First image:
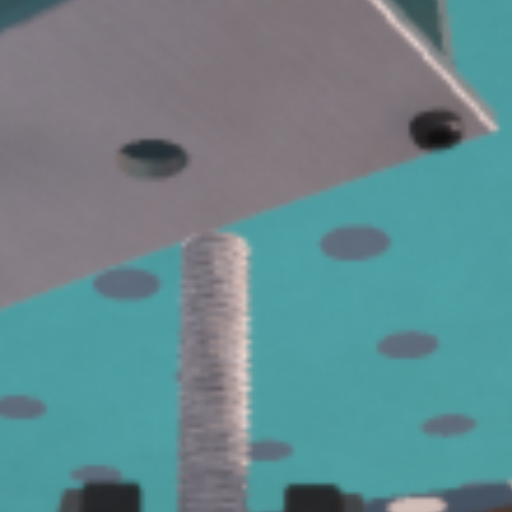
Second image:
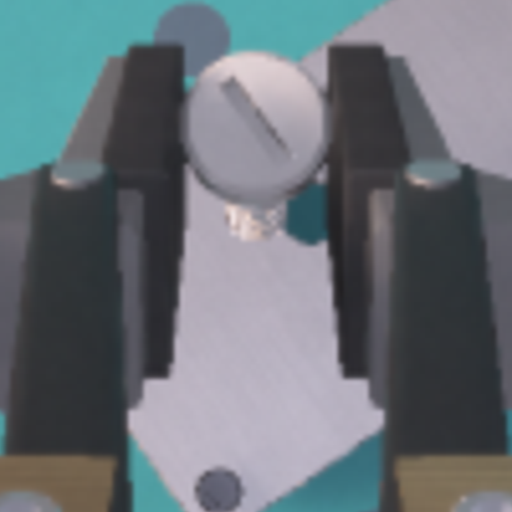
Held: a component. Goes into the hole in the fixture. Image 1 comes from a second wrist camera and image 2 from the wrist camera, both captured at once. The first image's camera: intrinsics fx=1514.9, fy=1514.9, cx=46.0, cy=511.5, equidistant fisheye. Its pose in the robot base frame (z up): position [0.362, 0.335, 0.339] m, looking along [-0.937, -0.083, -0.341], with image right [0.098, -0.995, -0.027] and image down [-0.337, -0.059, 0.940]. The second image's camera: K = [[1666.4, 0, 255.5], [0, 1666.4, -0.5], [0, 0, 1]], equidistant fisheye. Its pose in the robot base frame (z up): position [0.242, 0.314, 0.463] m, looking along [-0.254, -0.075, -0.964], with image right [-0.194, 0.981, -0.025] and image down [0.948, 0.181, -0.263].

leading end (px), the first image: (214, 245)
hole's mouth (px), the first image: (151, 160)
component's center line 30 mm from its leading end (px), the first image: (212, 493)
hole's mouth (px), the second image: (311, 212)
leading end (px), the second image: (255, 211)
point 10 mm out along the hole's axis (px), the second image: (312, 201)
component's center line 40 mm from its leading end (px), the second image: (255, 140)
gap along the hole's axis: 13.1 mm
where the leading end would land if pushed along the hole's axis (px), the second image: (258, 225)
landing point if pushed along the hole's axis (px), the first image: (212, 151)
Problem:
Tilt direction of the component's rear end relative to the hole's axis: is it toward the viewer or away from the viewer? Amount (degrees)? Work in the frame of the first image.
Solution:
away, 3°
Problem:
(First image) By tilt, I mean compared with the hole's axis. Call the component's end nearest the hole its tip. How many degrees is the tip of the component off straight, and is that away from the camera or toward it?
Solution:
3°, toward the camera
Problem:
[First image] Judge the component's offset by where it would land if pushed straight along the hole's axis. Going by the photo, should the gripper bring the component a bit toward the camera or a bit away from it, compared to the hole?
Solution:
A bit away from the camera, 1.8 mm.
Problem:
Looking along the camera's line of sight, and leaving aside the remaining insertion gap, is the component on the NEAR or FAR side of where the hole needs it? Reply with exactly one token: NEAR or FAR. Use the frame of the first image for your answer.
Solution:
NEAR
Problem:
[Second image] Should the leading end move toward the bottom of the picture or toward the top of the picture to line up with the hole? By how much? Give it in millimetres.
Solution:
up, 1.7 mm
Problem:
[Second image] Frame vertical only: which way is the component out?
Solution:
Toward the bottom
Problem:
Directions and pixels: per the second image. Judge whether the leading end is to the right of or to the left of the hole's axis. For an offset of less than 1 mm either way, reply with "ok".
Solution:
left
